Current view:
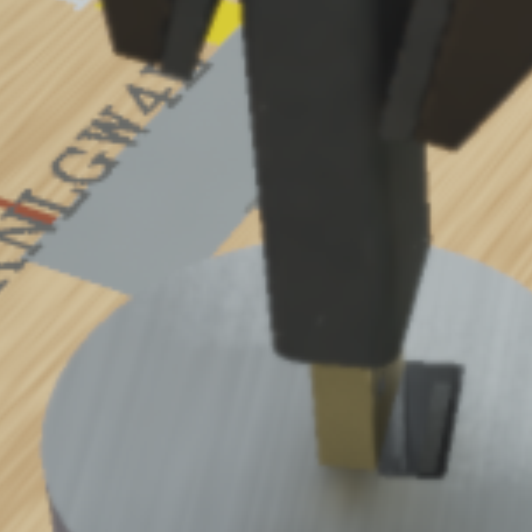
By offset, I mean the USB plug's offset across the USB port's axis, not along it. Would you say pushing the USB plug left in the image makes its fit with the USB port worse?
Yes
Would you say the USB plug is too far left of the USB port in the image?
Yes
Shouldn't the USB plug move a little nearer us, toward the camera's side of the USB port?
Yes
